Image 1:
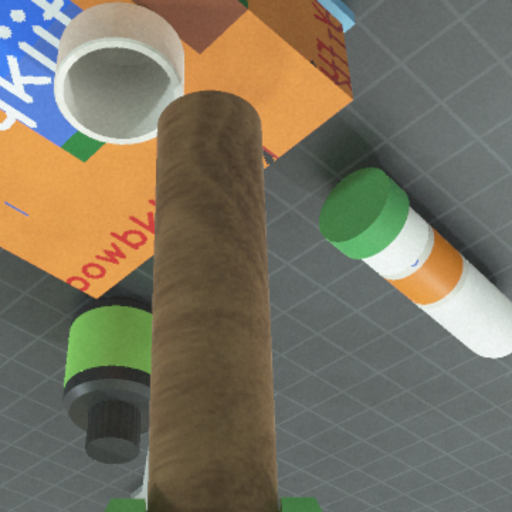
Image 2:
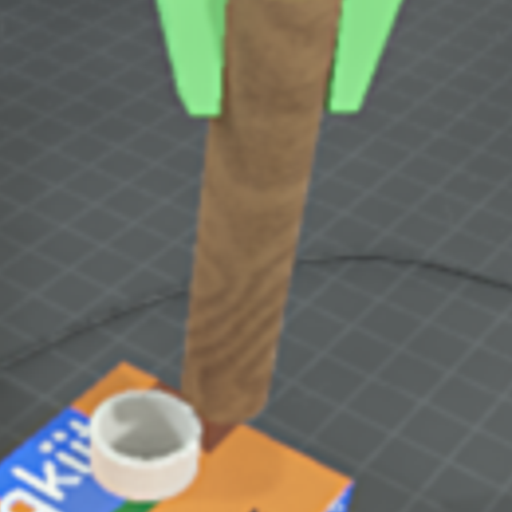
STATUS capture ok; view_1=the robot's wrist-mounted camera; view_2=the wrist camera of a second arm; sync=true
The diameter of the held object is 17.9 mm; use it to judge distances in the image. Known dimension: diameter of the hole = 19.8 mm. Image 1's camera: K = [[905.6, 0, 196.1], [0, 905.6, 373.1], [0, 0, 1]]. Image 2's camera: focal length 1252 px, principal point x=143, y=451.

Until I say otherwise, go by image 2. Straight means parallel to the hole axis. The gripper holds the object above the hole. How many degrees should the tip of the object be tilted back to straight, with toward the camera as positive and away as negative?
+7°
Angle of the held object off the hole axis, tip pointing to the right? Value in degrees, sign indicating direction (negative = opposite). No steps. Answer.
-1
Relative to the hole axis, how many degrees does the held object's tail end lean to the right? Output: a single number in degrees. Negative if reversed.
1
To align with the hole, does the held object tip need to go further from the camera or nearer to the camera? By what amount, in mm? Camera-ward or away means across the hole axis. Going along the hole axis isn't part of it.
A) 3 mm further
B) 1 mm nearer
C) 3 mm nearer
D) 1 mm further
C
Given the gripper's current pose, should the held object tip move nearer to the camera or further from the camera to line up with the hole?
Nearer
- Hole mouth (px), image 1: x=118, y=95
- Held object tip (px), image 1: x=209, y=129
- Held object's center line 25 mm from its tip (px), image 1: x=210, y=248
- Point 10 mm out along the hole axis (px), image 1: x=115, y=133
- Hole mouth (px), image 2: x=145, y=426
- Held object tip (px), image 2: x=224, y=389
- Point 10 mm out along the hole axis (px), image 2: x=146, y=390
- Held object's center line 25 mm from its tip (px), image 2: x=237, y=302
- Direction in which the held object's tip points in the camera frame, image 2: [-0.05, 0.62, 0.78]
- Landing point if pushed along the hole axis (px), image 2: x=221, y=422
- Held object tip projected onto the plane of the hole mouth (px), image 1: x=209, y=94
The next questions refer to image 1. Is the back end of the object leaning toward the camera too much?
No
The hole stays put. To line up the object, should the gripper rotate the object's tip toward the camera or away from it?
Rotate the tip 7° away from the camera.
